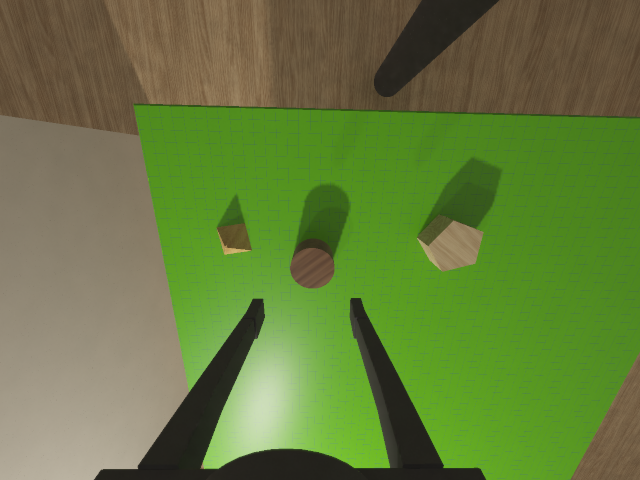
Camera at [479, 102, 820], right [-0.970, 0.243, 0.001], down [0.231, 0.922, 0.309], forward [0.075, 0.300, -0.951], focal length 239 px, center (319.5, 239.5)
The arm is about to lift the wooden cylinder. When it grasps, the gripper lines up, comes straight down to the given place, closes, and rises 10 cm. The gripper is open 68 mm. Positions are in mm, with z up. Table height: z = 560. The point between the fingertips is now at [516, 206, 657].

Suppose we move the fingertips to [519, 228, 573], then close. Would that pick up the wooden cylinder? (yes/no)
no
